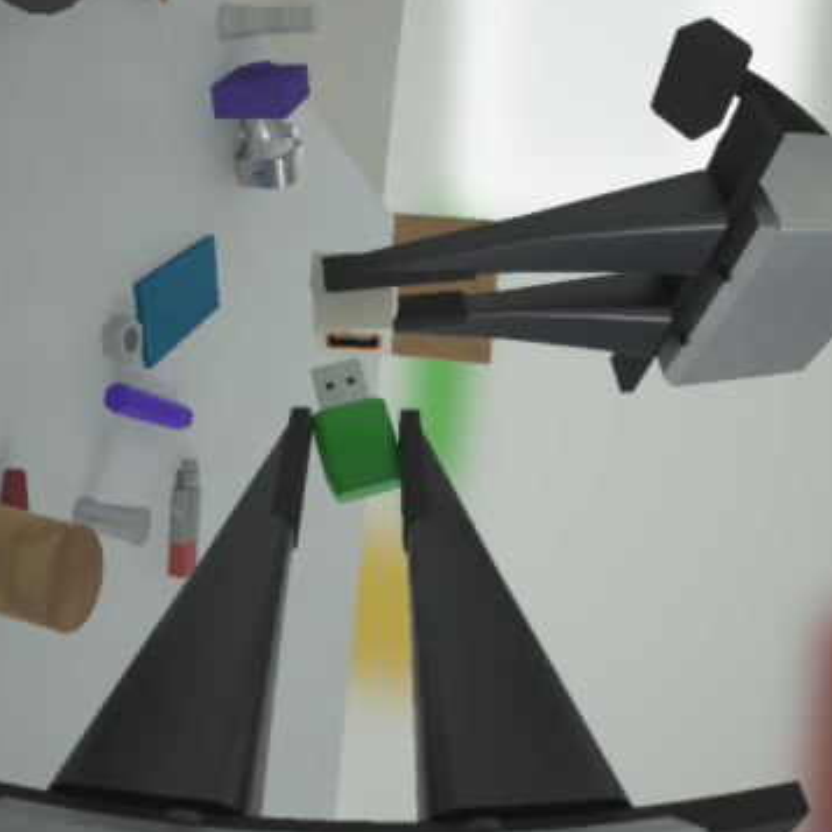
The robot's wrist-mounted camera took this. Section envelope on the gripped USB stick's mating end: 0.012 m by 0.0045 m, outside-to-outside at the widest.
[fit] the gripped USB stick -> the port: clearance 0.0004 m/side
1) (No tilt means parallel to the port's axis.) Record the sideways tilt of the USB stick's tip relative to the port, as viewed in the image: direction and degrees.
Left, 17°
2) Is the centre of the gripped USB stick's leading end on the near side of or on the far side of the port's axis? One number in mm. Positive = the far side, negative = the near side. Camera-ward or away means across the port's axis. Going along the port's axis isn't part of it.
-8
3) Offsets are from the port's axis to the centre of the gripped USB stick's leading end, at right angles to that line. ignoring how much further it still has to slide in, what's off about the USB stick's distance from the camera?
it's too close
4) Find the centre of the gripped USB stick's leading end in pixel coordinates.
(334, 366)
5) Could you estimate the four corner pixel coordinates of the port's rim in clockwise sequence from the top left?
(328, 335), (377, 336), (376, 347), (329, 346)
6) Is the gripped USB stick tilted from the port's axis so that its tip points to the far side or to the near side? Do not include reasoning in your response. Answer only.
near side
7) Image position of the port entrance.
(352, 341)
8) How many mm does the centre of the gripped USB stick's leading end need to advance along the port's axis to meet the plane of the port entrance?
13 mm
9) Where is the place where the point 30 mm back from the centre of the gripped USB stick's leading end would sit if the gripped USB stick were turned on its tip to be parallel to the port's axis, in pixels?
(329, 480)
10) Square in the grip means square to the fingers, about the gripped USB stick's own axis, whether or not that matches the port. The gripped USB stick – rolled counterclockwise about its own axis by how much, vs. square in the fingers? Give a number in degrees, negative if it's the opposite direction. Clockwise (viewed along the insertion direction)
-1
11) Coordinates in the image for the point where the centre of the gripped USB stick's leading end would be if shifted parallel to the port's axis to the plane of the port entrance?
(336, 323)
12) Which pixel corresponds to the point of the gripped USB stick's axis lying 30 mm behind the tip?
(367, 480)
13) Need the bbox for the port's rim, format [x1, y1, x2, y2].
[328, 335, 377, 347]
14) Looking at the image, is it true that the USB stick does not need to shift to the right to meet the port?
No
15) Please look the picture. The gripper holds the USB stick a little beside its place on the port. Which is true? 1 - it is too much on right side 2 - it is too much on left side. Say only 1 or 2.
2
